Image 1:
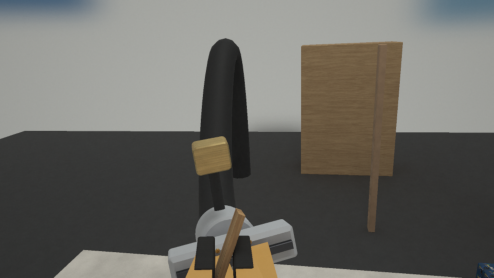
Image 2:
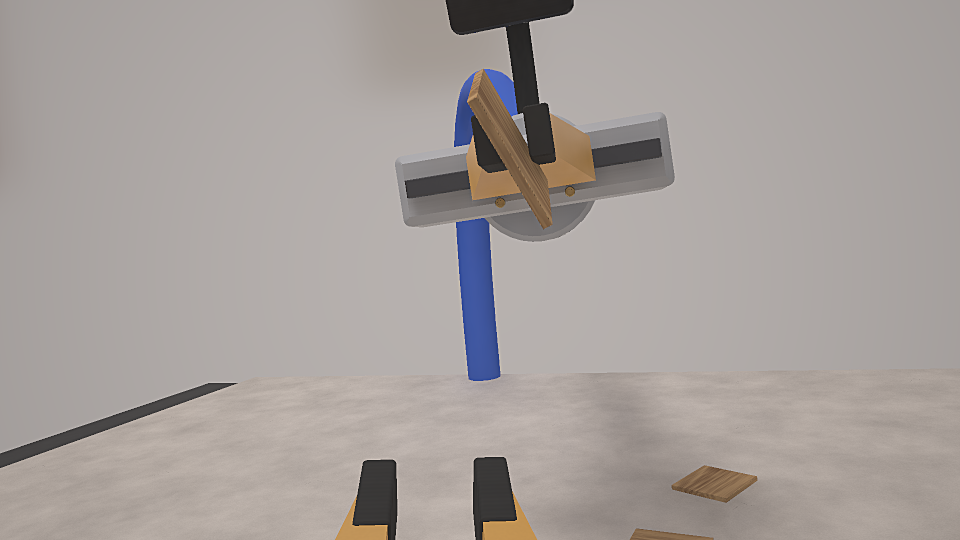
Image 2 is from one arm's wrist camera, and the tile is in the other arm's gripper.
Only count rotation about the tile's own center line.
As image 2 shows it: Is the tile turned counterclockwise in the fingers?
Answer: Yes

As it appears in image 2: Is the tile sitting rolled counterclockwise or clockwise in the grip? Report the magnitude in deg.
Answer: 20° counterclockwise

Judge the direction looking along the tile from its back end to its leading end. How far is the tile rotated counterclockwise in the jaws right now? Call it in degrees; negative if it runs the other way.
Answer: -20

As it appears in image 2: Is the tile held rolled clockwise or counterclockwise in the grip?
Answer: Counterclockwise
